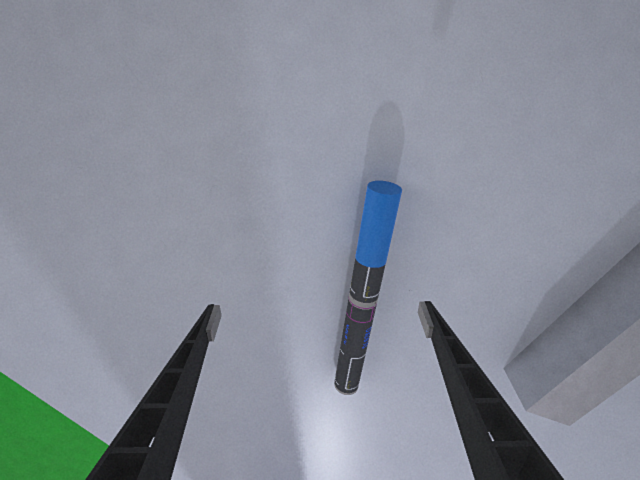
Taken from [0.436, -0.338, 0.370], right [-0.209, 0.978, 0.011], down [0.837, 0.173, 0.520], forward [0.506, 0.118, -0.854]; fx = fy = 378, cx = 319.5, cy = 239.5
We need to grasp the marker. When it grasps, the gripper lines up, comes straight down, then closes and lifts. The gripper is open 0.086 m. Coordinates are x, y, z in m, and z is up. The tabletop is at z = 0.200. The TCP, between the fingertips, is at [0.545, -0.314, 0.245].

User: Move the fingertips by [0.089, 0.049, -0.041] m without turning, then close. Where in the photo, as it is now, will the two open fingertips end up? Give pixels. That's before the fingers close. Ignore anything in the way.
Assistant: [298, 378] and [428, 376]

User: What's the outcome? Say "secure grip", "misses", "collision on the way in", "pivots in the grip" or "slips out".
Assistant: secure grip
